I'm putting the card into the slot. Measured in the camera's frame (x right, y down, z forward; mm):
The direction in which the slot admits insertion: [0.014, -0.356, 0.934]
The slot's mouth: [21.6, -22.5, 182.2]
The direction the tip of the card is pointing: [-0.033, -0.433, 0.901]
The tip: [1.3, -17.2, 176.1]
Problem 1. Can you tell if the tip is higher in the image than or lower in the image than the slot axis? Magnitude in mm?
Lower, 2.8 mm

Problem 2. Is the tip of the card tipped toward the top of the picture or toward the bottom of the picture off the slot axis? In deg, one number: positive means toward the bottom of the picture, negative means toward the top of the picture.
-4.8

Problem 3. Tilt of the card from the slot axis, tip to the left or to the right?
Left

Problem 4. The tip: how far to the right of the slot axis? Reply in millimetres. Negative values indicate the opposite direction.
-20.2
